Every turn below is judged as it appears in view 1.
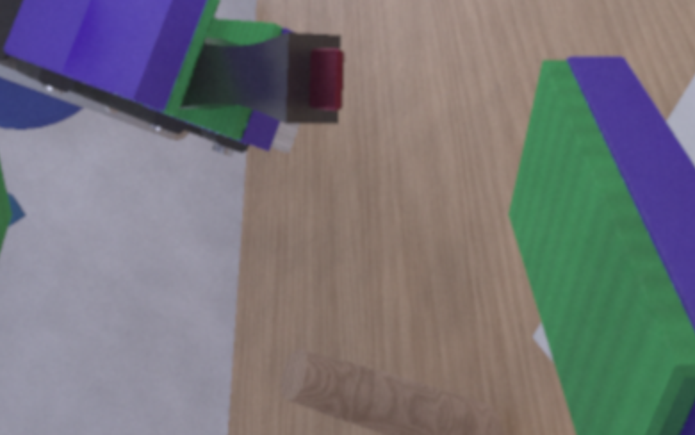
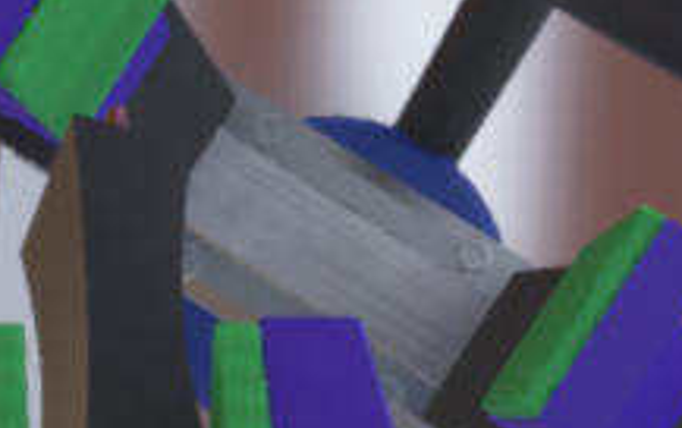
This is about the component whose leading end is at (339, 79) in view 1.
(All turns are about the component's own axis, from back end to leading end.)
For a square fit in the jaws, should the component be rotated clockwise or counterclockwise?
Clockwise
